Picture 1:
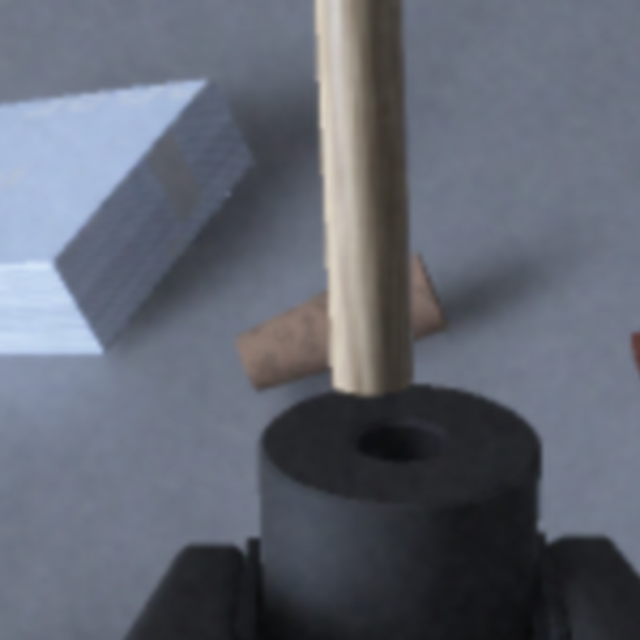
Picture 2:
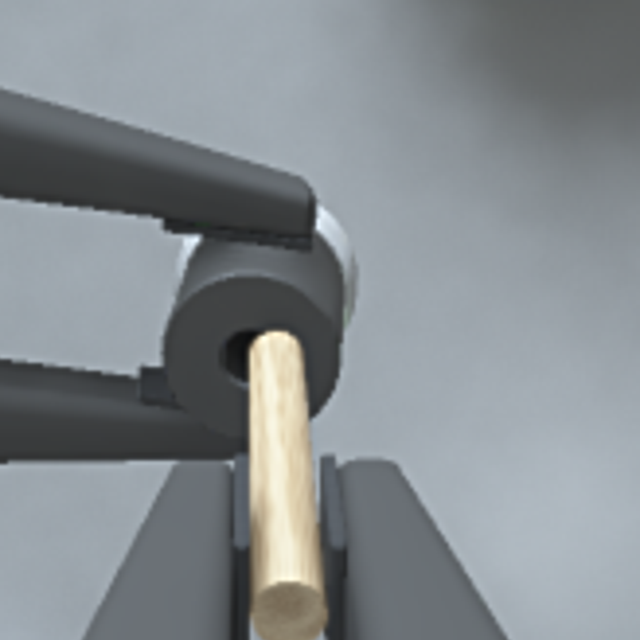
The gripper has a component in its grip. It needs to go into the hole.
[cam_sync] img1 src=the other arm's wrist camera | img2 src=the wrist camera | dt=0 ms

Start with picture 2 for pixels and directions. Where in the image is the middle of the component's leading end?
(276, 357)
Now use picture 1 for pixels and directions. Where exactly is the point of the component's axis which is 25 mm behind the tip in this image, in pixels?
(360, 42)
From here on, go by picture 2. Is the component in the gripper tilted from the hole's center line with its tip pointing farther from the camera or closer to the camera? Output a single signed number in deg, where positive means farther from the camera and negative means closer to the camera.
2
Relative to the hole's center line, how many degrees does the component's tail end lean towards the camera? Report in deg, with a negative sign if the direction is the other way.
2
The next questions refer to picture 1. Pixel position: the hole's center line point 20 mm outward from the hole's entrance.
(401, 176)
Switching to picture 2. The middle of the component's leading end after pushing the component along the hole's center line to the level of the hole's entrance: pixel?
(277, 347)
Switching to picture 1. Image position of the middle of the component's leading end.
(373, 380)
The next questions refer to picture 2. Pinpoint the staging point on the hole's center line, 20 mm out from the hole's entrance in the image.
(236, 424)
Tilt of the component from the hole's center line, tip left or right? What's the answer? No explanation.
Left
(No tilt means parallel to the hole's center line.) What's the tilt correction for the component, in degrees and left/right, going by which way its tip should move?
4° right
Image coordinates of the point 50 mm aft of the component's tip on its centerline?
(285, 550)
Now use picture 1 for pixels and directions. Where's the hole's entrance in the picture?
(400, 439)
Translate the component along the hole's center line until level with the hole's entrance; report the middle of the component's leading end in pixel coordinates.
(373, 422)
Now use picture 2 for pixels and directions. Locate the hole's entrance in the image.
(250, 358)
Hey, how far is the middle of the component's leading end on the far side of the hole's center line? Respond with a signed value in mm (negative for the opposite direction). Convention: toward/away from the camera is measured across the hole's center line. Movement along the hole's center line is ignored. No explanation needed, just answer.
-1.9
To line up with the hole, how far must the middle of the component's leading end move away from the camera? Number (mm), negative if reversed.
1.9
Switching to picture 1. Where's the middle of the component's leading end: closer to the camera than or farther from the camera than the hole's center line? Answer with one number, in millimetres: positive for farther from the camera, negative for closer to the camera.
2.8
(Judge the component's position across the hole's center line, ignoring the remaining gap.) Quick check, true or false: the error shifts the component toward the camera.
False
